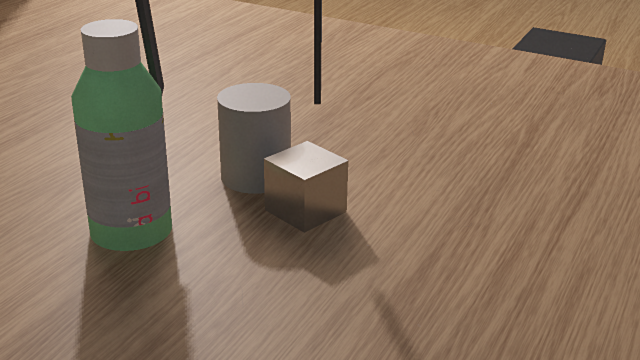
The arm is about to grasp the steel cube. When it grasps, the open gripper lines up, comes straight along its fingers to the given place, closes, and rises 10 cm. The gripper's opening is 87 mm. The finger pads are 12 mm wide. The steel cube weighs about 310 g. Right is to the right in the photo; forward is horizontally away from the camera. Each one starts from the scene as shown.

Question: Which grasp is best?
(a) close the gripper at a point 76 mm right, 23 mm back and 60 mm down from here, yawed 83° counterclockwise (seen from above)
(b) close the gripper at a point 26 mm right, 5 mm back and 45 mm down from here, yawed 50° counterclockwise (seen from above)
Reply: (b)
